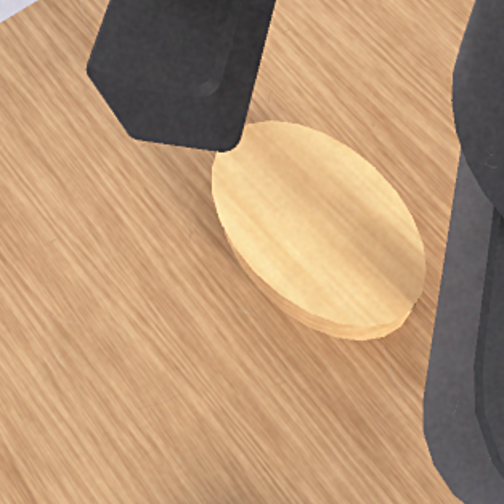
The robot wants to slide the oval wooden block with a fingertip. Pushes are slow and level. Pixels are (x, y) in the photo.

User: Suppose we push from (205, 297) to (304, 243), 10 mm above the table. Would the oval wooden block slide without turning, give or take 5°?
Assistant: Yes.
